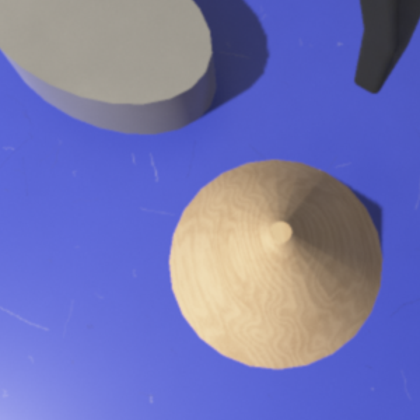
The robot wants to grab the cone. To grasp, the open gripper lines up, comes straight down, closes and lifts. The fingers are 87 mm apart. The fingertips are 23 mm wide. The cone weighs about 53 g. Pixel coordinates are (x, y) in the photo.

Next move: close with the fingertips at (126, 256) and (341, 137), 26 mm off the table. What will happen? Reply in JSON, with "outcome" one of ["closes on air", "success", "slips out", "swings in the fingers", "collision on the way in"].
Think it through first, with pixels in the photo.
Way in: clear.
The fingers overlap it by 11 mm from their tips.
They meet a corner or a slope.
That's too steep for friction to hold.
Answer: {"outcome": "slips out"}
